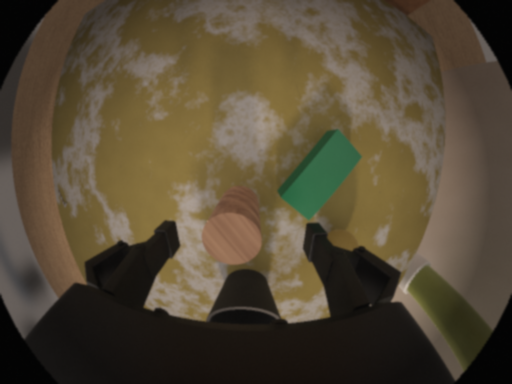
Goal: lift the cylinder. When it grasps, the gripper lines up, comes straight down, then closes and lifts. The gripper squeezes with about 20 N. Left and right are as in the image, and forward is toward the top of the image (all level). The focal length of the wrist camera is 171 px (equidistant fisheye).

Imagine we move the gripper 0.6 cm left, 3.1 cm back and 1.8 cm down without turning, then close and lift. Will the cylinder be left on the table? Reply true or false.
true

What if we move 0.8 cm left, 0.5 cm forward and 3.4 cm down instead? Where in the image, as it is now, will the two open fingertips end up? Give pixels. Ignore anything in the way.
[184, 211] and [286, 213]

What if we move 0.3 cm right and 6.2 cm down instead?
[203, 207] and [291, 207]

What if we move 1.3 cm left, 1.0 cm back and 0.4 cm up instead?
[164, 246] and [286, 251]

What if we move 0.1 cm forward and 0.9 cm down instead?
[182, 227] and [301, 229]
